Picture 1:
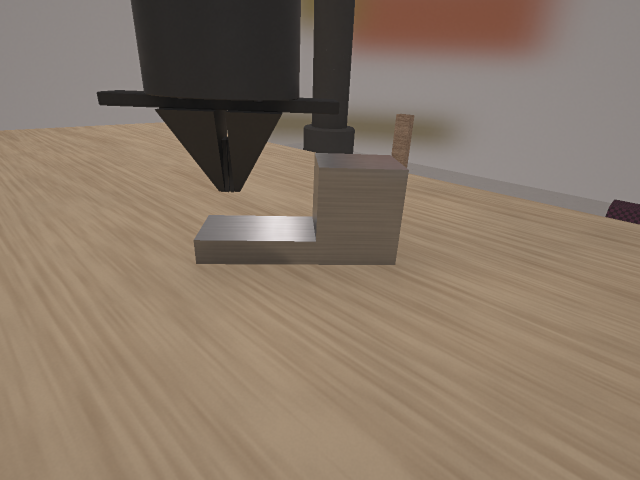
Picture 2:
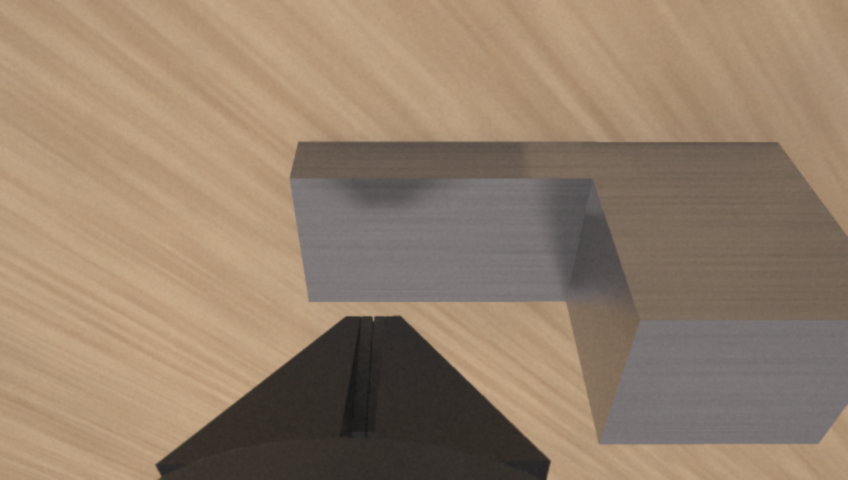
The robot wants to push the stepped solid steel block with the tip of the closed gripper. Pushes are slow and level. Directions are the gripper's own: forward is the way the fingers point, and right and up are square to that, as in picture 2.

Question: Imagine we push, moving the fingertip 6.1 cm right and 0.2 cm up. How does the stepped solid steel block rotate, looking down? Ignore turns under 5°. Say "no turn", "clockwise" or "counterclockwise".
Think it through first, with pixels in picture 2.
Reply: The push goes from (374, 328) to (667, 321).
In picture 2, it goes mostly right.
The center of mass is at (619, 267). Projected to the push's height, it's at (636, 319).
The push's line passes through the center of mass.
Pushing right, through the center of mass, slides it with almost no turn.
Answer: no turn
